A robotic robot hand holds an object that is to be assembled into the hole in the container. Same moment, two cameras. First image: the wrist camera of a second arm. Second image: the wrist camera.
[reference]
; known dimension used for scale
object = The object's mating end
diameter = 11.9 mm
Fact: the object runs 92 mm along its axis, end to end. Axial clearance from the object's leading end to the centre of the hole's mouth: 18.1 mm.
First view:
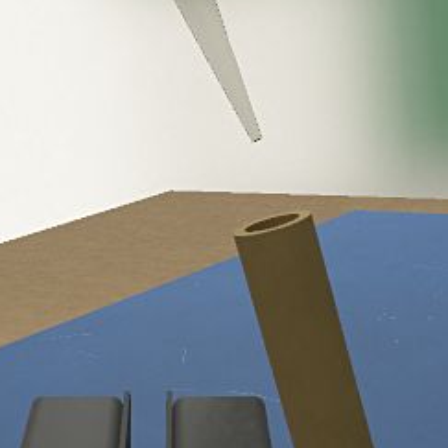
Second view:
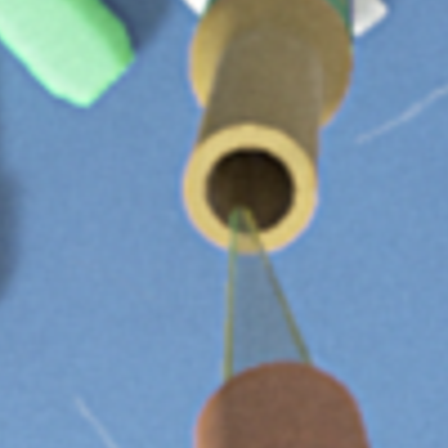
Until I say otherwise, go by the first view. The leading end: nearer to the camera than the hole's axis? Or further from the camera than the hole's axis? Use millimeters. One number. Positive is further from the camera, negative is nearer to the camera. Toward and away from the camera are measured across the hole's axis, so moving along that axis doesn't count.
-1.5
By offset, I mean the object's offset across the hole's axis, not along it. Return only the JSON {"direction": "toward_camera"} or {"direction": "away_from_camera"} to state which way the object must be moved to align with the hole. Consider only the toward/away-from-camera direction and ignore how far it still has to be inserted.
{"direction": "away_from_camera"}
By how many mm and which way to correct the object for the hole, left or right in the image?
1.6 mm left
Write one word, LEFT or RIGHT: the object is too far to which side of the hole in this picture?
RIGHT
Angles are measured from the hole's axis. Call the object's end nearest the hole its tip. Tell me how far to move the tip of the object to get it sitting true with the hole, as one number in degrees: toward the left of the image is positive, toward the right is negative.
8°
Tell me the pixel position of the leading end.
(257, 140)
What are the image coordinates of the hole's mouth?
(271, 222)
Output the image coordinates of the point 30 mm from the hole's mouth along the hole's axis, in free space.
(234, 87)
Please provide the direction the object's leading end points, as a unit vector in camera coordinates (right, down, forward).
[0.42, 0.88, 0.22]
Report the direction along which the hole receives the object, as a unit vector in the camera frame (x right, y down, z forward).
[0.28, 0.93, 0.22]
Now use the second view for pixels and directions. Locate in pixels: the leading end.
(240, 217)
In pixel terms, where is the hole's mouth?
(250, 190)
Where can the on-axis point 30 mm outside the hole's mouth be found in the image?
(237, 266)
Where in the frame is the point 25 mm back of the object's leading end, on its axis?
(256, 304)
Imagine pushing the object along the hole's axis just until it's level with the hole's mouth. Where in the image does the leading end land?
(248, 174)
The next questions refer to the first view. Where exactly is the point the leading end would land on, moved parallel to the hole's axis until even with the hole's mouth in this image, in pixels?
(279, 222)
